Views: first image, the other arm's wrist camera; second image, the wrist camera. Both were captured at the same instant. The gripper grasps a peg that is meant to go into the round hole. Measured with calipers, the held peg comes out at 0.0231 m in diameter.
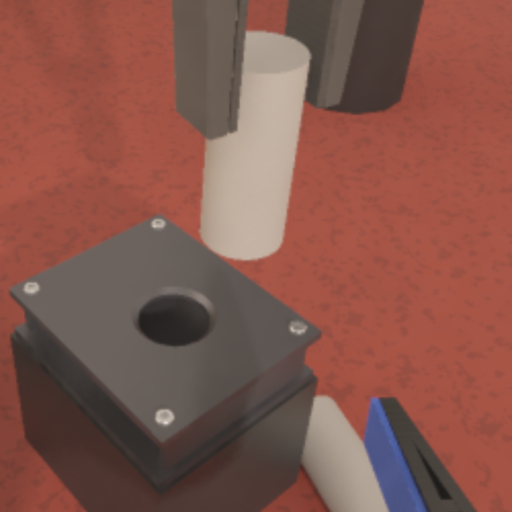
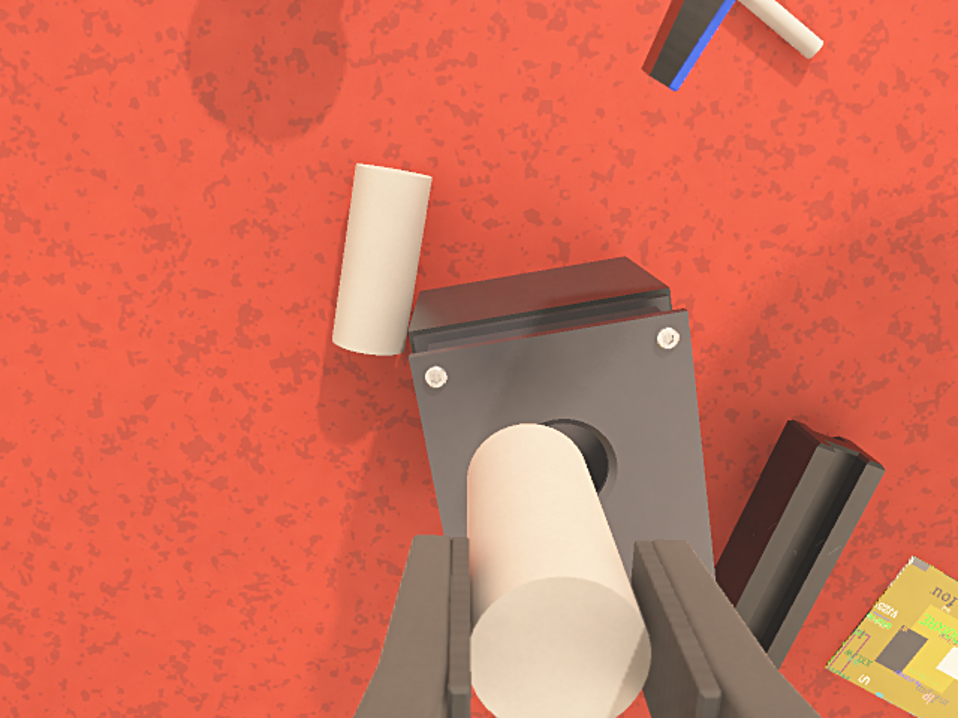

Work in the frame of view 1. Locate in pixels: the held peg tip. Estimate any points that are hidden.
(241, 233)

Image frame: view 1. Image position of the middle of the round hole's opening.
(174, 315)

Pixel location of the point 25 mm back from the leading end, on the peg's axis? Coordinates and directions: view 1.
(249, 157)

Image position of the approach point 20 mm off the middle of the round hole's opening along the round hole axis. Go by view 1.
(175, 267)

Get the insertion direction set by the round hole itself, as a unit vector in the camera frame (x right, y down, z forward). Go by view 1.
[-0.01, 0.79, 0.61]

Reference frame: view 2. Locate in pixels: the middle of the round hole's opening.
(562, 471)

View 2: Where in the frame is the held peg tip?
(527, 480)

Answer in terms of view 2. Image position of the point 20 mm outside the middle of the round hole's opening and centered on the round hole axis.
(573, 507)

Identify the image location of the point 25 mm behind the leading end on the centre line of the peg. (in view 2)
(538, 544)

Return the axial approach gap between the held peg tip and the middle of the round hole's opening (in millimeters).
39

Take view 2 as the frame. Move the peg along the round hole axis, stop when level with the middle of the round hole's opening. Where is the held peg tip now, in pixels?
(514, 413)

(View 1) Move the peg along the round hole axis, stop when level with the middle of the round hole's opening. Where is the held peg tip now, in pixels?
(231, 331)

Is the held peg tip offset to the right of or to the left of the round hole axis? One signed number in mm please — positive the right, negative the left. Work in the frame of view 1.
18

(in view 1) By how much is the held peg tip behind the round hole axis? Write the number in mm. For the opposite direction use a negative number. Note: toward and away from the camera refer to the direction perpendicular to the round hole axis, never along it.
-5

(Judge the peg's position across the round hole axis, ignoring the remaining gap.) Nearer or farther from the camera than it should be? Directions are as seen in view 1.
nearer
